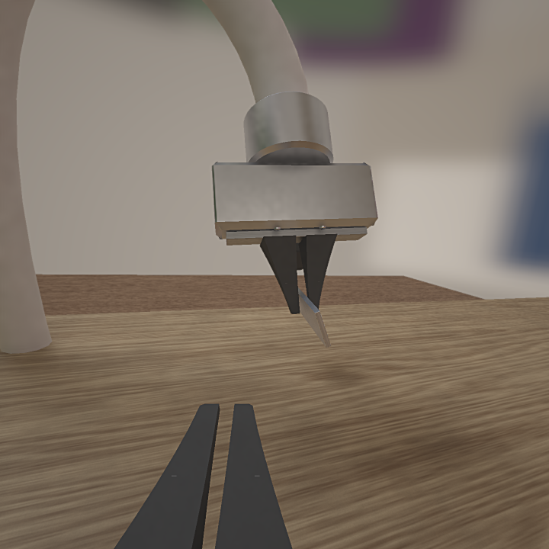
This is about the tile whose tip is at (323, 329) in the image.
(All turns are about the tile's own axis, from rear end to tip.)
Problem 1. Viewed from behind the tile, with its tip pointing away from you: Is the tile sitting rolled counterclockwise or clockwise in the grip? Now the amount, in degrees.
18° clockwise
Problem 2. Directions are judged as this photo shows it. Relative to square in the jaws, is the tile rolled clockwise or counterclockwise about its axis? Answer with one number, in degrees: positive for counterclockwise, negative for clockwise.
18
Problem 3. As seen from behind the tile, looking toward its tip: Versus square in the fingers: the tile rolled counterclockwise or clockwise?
Clockwise
